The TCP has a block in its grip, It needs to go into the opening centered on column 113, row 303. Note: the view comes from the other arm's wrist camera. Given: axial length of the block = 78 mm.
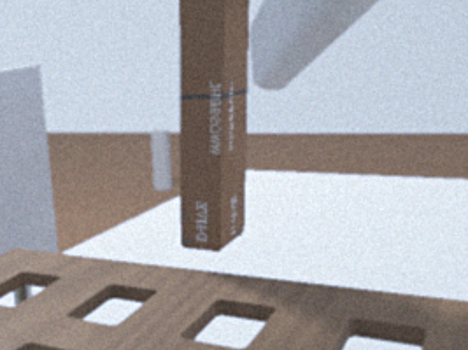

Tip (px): (213, 242)
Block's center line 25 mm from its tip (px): (214, 133)
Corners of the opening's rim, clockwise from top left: (63, 316), (110, 283), (159, 290), (115, 325)
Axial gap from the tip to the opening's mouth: 0.0023 m
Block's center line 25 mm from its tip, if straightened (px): (209, 134)
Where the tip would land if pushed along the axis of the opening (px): (213, 251)
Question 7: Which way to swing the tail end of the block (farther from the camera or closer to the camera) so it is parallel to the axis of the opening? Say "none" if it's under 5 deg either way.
none
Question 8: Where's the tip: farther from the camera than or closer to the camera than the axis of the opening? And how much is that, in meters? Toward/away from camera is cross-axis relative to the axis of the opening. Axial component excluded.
0.0297 m farther
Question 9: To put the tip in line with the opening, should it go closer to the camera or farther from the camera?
Closer
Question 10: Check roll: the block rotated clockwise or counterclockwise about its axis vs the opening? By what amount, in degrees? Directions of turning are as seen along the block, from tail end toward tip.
1 deg counterclockwise
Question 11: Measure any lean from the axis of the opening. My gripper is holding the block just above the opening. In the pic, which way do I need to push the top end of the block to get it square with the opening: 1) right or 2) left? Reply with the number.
2
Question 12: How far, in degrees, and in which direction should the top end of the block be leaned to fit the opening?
2° to the left
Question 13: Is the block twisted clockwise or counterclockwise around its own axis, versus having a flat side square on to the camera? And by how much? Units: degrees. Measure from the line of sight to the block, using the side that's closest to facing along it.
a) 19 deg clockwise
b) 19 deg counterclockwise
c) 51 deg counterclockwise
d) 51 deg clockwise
a
